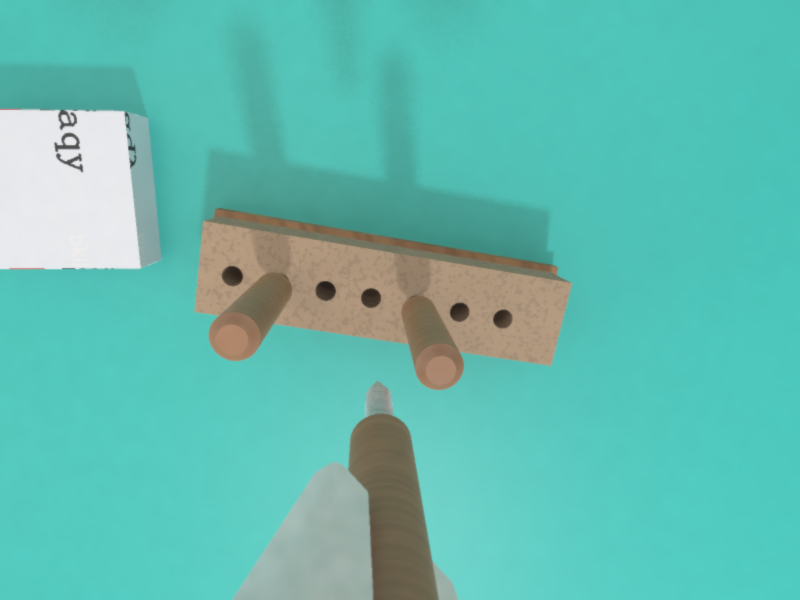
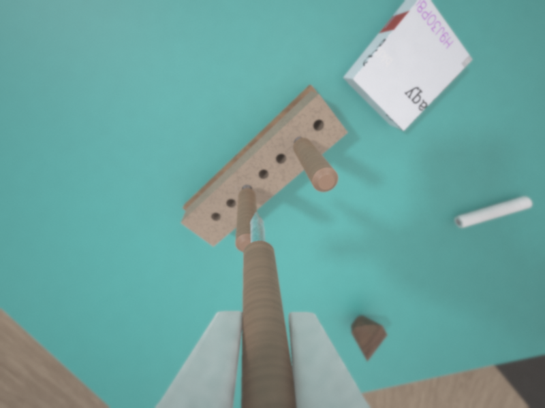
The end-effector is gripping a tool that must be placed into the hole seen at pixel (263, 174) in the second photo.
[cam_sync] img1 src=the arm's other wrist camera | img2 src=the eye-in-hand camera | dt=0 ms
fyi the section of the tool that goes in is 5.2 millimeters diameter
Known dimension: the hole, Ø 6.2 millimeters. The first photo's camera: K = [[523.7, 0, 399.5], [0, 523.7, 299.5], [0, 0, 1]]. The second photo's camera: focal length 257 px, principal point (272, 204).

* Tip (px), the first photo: (377, 382)
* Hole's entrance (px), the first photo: (371, 298)
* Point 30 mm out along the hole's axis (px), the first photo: (371, 324)
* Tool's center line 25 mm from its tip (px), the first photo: (380, 439)
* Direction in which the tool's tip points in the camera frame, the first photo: [-0.06, -0.22, 0.97]
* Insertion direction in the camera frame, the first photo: [-0.06, -0.22, 0.97]
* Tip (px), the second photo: (256, 212)
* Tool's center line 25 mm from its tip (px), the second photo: (258, 251)
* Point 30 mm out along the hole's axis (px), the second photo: (267, 197)
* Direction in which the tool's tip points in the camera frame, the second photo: [-0.09, -0.48, 0.88]
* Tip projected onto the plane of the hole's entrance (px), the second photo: (253, 169)
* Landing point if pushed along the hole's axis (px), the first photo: (374, 320)
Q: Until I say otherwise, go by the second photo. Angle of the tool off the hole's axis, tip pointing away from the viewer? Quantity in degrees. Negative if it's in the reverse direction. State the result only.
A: 0
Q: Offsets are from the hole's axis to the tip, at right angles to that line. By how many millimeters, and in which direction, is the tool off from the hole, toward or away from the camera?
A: 4 mm toward the camera
